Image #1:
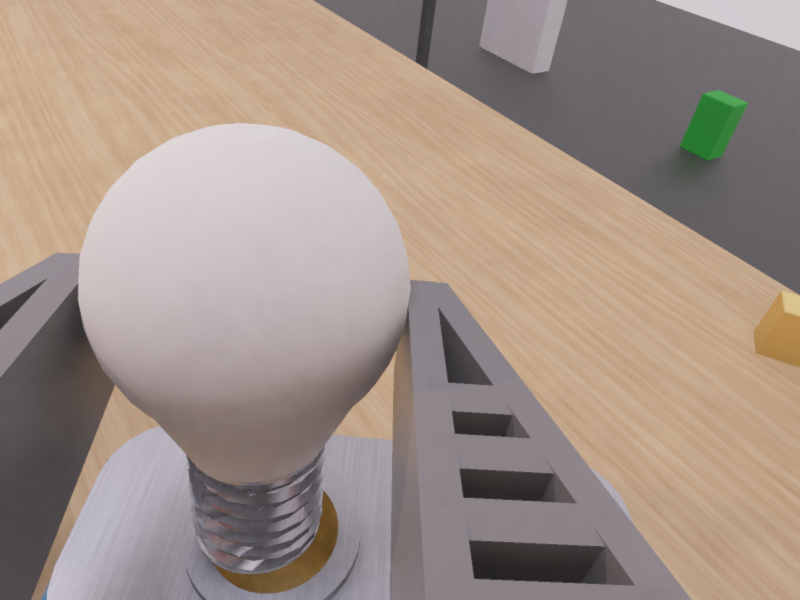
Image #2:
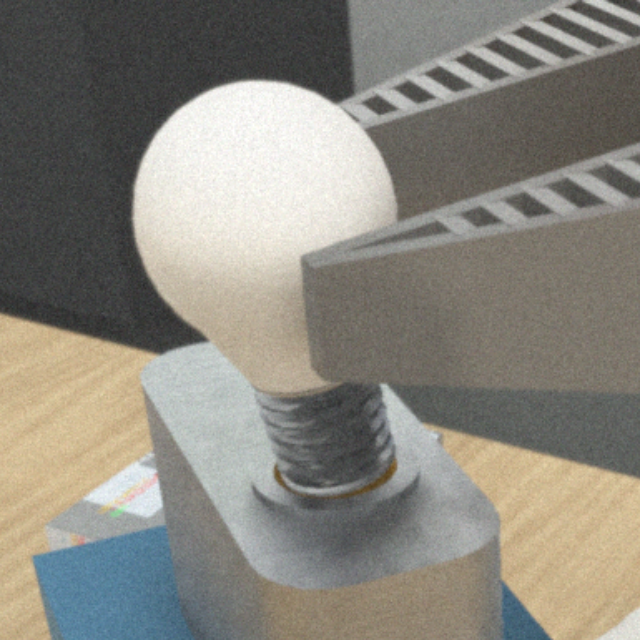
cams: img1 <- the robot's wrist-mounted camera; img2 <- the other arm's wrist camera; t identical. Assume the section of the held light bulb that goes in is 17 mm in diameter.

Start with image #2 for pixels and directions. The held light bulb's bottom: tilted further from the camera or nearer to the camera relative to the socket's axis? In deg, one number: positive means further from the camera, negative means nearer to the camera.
3

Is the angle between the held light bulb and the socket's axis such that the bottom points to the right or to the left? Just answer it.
right

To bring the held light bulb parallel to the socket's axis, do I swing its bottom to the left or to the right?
left

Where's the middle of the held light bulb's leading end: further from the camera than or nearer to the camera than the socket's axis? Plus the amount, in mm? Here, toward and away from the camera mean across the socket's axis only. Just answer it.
1.9 mm nearer

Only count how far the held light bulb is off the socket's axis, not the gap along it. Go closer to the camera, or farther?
Farther.
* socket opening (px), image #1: (274, 528)
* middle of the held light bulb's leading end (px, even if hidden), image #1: (258, 521)
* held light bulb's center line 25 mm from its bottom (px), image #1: (256, 375)
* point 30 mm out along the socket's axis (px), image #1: (265, 382)
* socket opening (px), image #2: (335, 467)
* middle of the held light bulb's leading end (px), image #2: (339, 464)
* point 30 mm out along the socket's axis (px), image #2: (316, 264)
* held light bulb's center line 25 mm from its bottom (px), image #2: (292, 304)
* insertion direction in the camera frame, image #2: [0.01, 0.81, 0.58]
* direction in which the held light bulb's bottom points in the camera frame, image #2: [0.17, 0.76, 0.63]
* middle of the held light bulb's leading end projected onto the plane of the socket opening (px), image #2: (340, 473)
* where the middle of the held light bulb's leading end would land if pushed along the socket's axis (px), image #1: (259, 527)

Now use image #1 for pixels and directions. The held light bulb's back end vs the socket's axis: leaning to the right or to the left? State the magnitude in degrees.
3 degrees right

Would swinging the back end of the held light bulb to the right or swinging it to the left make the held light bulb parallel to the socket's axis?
left
